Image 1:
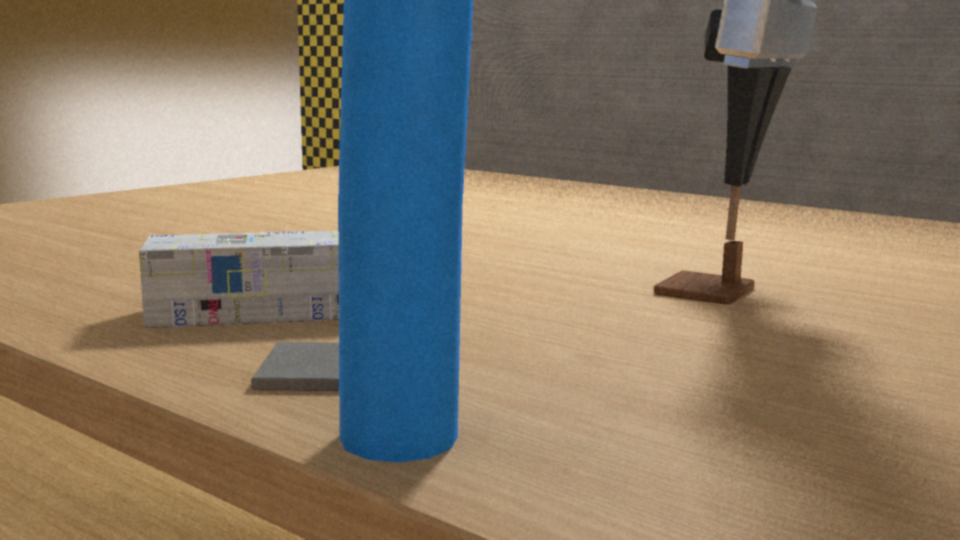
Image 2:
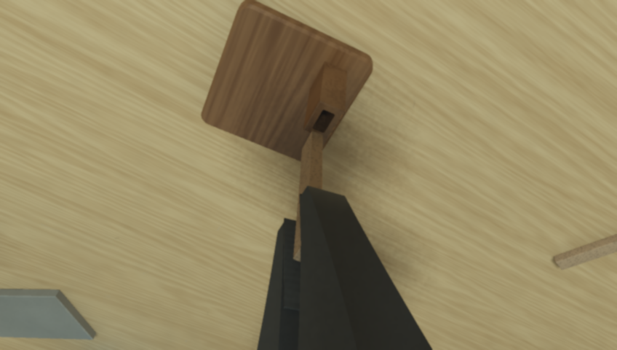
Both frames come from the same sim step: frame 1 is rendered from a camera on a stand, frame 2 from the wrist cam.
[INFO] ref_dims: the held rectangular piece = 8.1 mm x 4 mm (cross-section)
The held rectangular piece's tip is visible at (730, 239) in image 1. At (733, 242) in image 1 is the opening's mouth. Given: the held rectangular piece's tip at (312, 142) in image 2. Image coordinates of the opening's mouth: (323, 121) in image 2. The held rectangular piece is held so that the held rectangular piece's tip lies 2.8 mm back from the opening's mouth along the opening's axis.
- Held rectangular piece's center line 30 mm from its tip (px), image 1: (735, 192)
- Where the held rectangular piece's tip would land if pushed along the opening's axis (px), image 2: (313, 137)
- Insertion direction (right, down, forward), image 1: [-0.01, 0.98, 0.22]
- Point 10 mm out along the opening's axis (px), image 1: (734, 226)
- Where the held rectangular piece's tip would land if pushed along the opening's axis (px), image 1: (729, 244)

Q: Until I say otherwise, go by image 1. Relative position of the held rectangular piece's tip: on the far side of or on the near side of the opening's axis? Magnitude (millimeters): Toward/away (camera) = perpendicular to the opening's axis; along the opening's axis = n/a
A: Near side, 7 mm

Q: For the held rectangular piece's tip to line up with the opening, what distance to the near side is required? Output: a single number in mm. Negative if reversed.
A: -7
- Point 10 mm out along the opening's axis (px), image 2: (321, 141)

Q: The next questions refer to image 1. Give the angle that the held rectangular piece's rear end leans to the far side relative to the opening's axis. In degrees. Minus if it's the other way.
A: 7

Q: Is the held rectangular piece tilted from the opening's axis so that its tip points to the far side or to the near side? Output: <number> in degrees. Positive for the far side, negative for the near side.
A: -7
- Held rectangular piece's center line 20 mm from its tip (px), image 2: (310, 179)

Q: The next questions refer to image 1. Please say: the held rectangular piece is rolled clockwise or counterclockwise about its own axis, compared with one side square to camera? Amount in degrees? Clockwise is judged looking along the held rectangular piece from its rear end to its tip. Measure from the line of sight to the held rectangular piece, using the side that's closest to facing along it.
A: Can't tell exactly from this view: probably between 42° clockwise and 7° clockwise. I'd look again from closer, or from another side.
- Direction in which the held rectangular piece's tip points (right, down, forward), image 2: [0.03, -0.59, 0.81]

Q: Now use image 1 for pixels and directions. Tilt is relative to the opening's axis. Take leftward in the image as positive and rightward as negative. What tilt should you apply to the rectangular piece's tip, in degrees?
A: -2°

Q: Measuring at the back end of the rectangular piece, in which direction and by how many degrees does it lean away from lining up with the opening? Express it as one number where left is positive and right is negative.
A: -2°
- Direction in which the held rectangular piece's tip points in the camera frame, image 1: [-0.08, 0.99, 0.11]
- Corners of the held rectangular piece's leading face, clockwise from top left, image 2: (312, 130), (323, 135), (312, 153), (301, 149)

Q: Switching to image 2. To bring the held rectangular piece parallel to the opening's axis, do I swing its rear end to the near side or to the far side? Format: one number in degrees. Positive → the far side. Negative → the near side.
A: 7

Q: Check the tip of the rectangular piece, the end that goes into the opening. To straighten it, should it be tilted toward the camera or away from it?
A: Toward the camera
